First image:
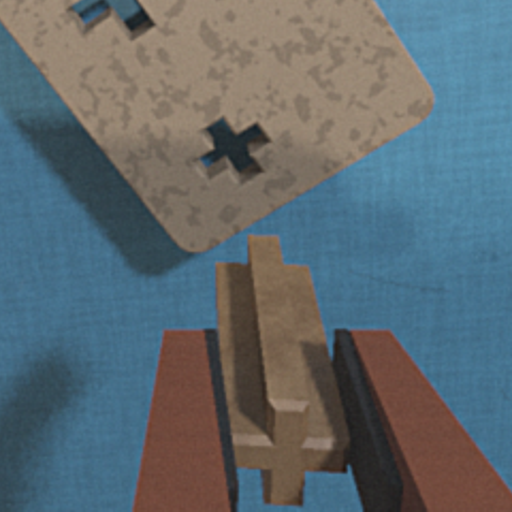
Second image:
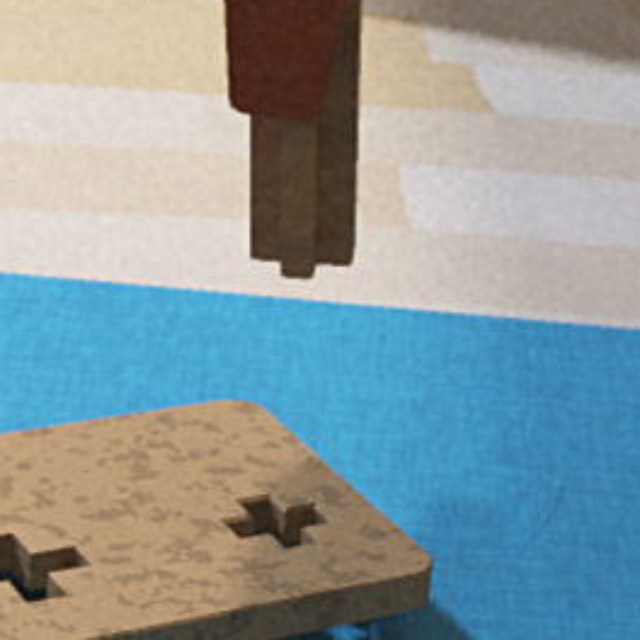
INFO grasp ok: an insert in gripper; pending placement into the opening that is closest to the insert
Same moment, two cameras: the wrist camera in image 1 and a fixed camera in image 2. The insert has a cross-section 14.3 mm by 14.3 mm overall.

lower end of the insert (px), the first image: (260, 274)
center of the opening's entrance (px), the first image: (232, 153)
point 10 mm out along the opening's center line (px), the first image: (238, 177)
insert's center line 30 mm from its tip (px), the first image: (278, 402)
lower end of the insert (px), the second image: (302, 259)
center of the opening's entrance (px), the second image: (278, 520)
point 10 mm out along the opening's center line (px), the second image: (284, 459)
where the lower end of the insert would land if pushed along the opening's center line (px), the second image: (278, 520)
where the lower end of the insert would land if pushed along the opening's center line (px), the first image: (232, 153)

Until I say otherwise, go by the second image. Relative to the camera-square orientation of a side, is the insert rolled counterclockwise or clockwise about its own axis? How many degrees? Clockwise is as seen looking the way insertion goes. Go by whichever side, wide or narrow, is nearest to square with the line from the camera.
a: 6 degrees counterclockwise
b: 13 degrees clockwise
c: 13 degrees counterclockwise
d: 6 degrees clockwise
d

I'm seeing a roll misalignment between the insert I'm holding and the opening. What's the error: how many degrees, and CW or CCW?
35° CW

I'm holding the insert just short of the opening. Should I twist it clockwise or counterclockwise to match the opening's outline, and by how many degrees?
Counterclockwise, 35 degrees.

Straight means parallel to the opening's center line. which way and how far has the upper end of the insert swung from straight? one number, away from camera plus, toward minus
-4°

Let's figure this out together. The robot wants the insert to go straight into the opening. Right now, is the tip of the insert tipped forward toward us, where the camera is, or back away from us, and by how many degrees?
Back away from us, 4 degrees.

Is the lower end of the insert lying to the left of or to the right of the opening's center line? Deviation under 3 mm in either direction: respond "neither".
neither
